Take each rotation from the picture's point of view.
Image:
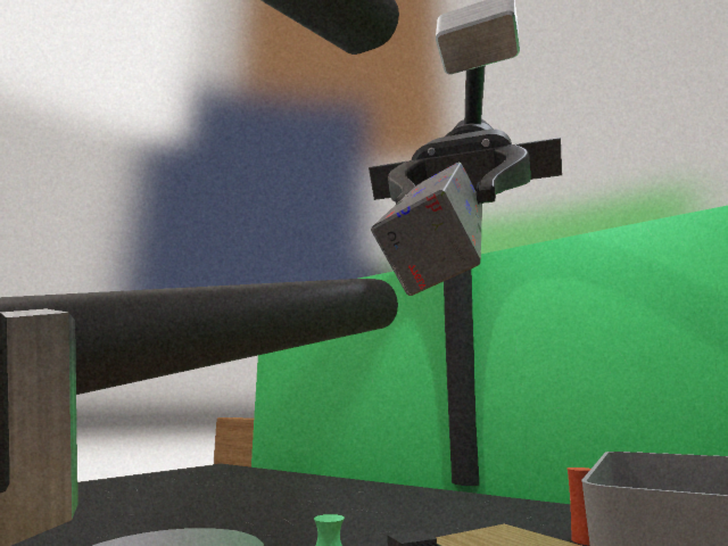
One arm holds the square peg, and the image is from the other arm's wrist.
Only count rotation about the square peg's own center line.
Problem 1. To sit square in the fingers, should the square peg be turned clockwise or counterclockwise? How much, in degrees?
Clockwise, 21 degrees
